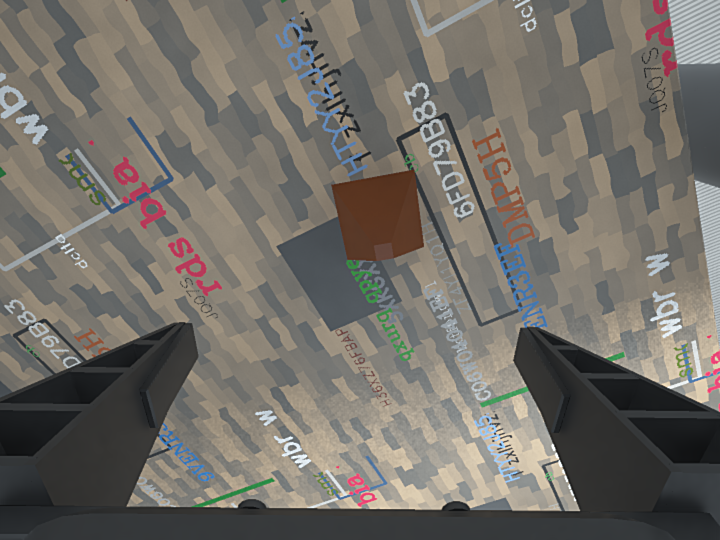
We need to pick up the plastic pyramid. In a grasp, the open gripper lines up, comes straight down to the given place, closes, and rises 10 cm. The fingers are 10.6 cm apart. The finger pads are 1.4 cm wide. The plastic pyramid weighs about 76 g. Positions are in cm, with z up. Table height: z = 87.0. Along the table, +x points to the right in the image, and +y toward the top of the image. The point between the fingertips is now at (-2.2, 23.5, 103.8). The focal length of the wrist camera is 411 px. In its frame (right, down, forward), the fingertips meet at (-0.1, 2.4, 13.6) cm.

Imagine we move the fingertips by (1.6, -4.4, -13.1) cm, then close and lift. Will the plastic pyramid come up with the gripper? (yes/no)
no

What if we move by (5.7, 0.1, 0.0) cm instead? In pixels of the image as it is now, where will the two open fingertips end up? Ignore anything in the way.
(367, 336) and (688, 340)

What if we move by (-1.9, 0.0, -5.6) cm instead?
(198, 267) and (432, 270)
